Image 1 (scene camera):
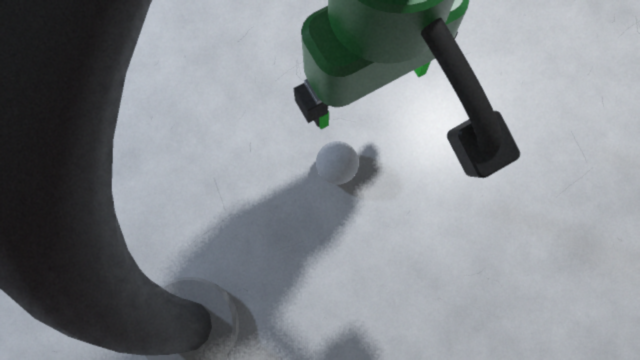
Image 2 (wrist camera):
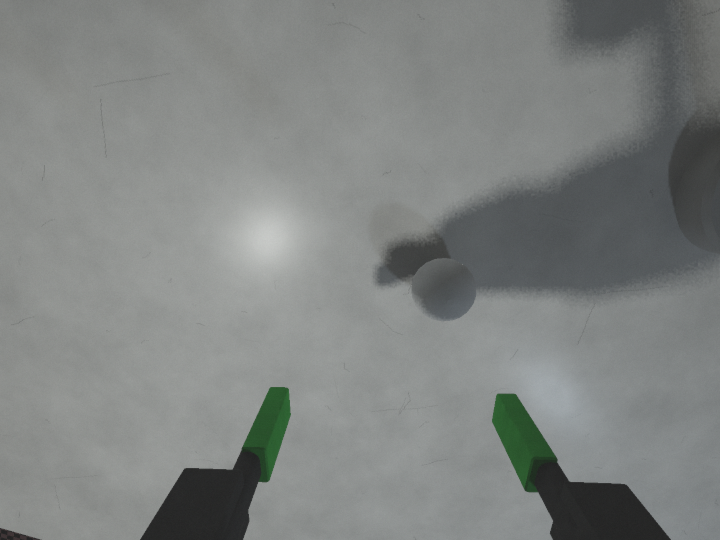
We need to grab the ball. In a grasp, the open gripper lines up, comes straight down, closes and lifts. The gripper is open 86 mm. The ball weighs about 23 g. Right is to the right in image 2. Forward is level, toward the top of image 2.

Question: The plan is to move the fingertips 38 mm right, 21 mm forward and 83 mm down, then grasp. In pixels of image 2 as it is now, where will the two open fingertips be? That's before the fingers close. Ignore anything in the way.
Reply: (377, 286) and (509, 289)

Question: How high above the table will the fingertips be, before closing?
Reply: 25 mm

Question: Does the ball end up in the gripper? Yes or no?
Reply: Yes

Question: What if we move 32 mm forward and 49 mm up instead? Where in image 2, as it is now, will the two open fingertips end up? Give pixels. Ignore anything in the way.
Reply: (231, 437) and (589, 448)

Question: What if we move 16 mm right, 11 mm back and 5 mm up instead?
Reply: (326, 432) and (534, 439)
